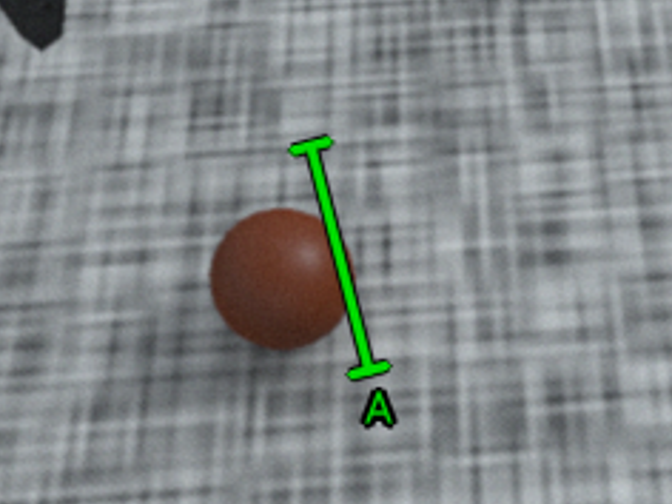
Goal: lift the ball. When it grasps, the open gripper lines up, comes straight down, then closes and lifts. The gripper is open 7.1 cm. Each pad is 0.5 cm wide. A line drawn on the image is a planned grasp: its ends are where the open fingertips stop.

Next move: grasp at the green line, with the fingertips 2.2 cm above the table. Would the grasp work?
No
